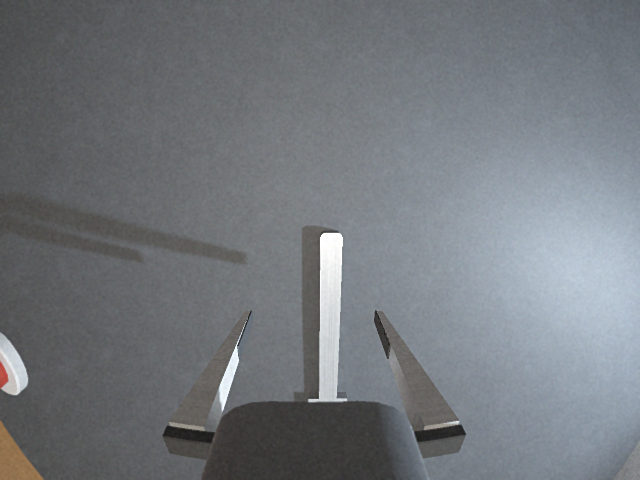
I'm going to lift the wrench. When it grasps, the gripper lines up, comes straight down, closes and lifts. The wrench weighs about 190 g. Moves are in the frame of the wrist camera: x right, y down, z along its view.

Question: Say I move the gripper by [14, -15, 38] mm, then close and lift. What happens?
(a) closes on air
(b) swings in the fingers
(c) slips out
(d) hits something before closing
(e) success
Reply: a
